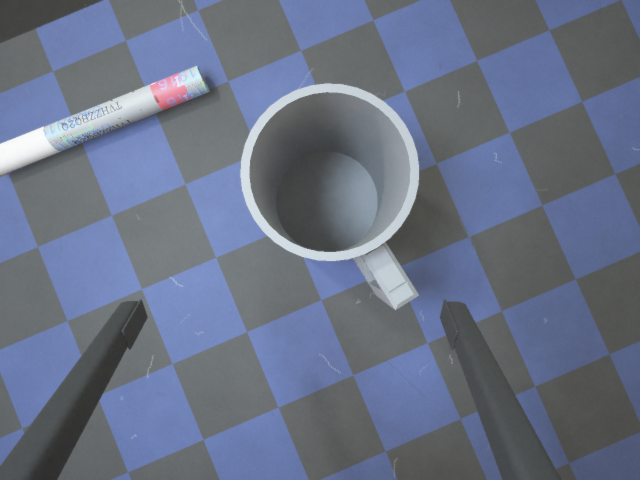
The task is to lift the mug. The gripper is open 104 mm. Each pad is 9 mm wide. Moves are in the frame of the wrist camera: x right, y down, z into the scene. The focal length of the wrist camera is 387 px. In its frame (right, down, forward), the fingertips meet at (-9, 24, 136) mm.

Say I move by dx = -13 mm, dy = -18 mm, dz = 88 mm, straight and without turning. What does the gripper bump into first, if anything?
The mug
